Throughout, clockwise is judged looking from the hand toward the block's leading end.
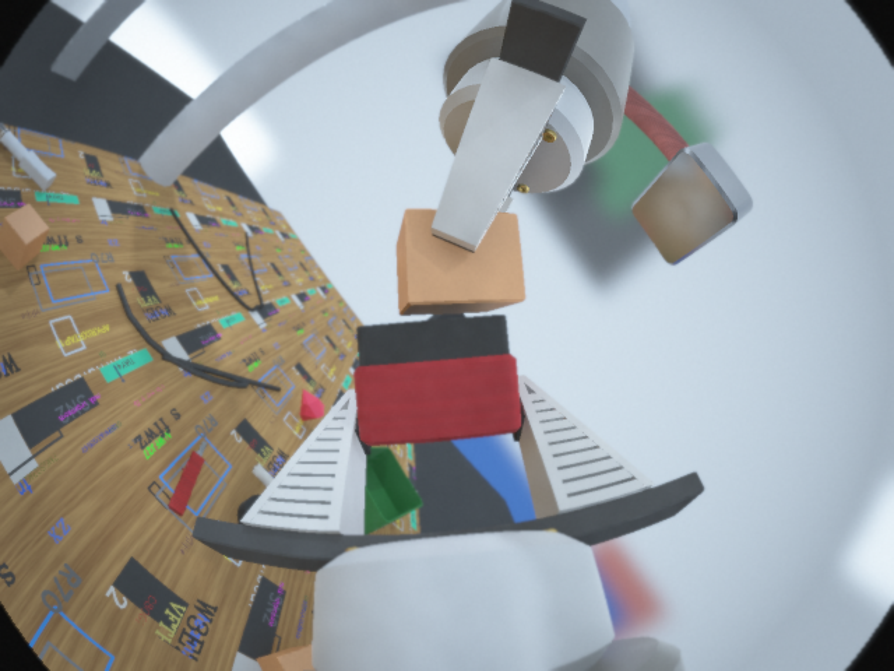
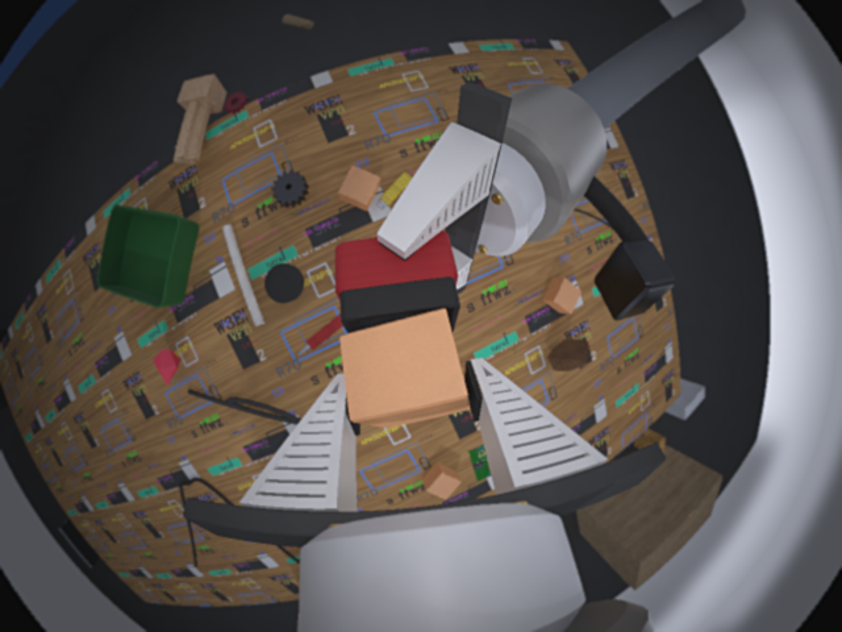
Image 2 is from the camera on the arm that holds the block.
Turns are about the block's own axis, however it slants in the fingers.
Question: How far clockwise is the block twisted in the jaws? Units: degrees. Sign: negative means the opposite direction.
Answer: -11
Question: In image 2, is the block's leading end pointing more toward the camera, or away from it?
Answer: away
